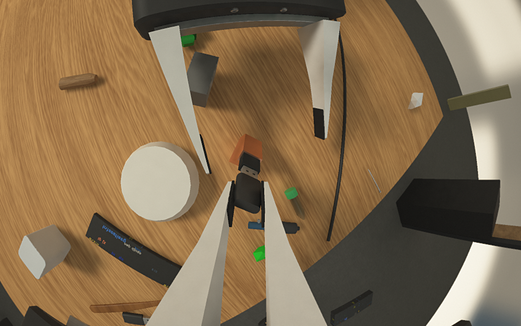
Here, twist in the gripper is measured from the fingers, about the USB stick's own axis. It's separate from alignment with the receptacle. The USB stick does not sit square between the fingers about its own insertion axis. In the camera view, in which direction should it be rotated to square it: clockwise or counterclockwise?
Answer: Counterclockwise

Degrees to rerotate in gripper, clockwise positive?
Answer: -30°

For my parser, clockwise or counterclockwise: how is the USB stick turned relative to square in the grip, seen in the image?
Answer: clockwise
